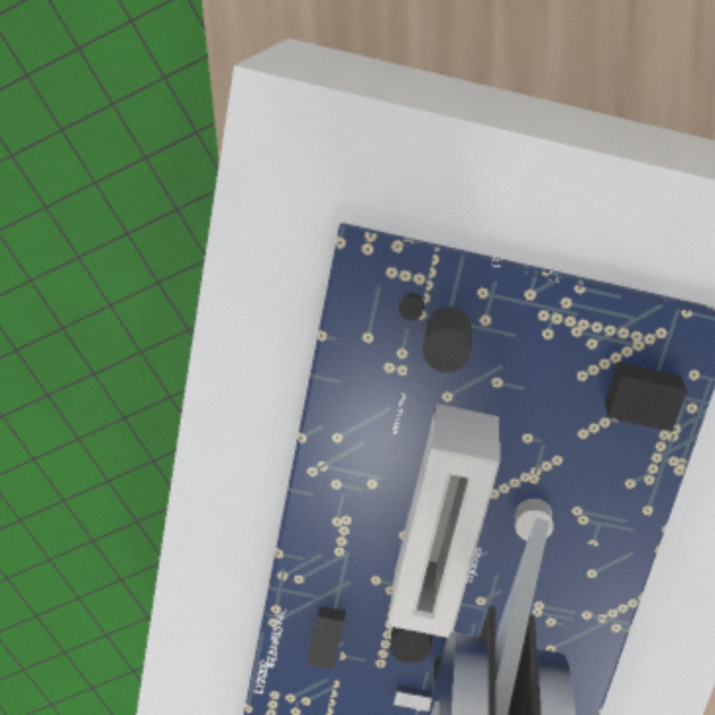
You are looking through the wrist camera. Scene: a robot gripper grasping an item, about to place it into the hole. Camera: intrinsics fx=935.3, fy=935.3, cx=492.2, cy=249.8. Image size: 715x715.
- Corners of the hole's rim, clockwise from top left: (450, 476), (468, 480), (432, 615), (415, 612)
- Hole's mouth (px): (441, 548)
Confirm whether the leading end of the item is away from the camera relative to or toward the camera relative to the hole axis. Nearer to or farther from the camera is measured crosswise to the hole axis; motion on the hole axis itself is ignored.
Away
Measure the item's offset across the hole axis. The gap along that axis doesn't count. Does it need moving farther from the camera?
No.
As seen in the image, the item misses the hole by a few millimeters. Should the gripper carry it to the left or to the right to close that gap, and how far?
To the left, 12.2 mm
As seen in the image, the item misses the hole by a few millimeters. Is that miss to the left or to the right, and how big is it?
To the right, 12.2 mm
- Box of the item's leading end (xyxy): [499, 516, 550, 629]
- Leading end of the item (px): (523, 575)
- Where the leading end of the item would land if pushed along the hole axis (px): (522, 563)
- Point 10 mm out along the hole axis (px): (437, 592)
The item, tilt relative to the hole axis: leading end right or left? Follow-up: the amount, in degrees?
11.9° right
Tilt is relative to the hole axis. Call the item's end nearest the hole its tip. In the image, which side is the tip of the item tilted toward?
Right
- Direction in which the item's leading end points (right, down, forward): [0.21, -0.46, 0.86]
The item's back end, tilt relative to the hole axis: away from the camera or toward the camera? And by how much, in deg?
9.7° away
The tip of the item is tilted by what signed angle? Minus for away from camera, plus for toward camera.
+9.7°
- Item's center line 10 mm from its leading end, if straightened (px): (525, 622)
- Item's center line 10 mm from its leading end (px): (510, 630)
